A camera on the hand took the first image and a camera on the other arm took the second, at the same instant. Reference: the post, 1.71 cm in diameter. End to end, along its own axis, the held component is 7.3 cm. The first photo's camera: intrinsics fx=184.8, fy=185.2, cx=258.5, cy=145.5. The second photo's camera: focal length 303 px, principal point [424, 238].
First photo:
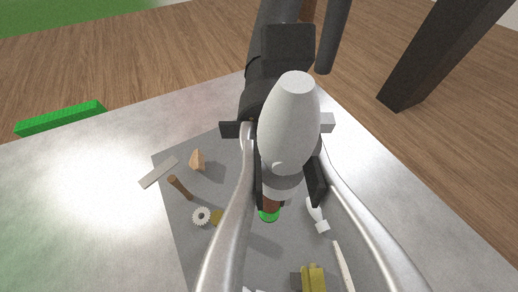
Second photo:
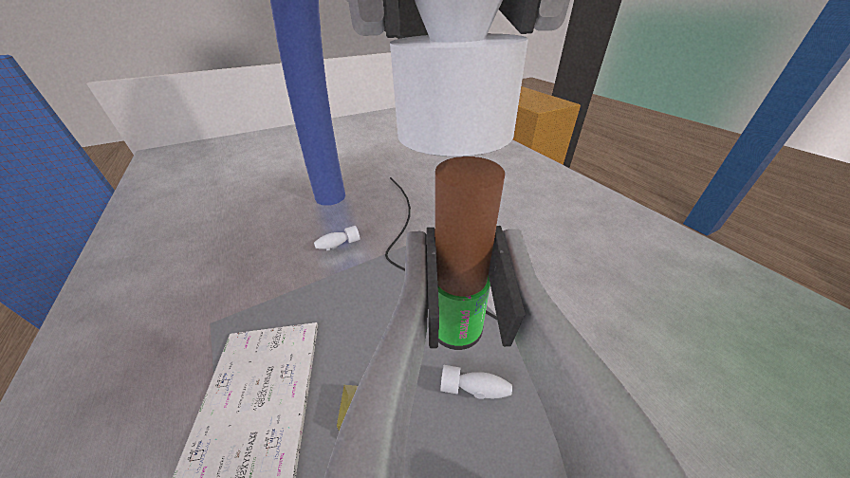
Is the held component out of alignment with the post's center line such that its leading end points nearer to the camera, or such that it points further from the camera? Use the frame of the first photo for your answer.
further

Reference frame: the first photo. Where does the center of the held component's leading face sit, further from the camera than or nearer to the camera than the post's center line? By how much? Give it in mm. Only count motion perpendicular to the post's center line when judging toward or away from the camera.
0 mm

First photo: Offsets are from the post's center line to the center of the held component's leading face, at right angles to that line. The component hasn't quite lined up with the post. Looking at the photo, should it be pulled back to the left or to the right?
It should be pulled back to the left.

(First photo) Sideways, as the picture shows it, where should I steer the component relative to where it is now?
Further left

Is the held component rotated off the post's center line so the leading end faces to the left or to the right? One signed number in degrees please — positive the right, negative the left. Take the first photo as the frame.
-1

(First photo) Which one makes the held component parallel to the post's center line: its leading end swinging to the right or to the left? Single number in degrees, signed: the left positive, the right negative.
-1
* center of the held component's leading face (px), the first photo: [278, 179]
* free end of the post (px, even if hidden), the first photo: [271, 184]
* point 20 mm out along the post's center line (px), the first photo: [272, 170]
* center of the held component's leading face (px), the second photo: [454, 134]
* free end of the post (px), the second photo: [469, 171]
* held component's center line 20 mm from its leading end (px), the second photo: [457, 28]
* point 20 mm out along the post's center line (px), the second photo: [477, 81]
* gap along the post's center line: 9 mm
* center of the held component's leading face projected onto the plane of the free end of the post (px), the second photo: [453, 169]
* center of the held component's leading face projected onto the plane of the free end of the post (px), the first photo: [277, 185]

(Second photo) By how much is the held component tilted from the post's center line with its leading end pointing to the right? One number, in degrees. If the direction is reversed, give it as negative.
1
